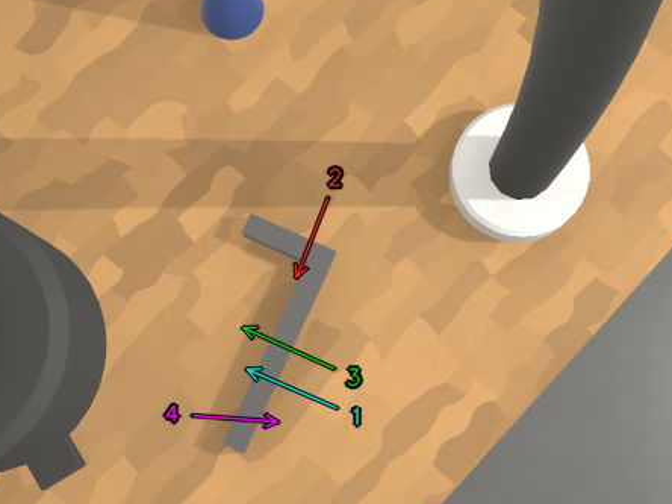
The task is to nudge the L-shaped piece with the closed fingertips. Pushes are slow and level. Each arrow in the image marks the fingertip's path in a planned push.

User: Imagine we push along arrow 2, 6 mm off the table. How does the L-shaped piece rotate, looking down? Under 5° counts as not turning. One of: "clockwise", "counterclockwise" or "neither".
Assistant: neither

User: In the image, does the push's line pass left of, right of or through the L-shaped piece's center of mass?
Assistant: Through it

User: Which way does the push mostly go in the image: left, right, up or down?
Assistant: down

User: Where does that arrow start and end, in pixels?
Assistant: From (327, 197) to (296, 277)
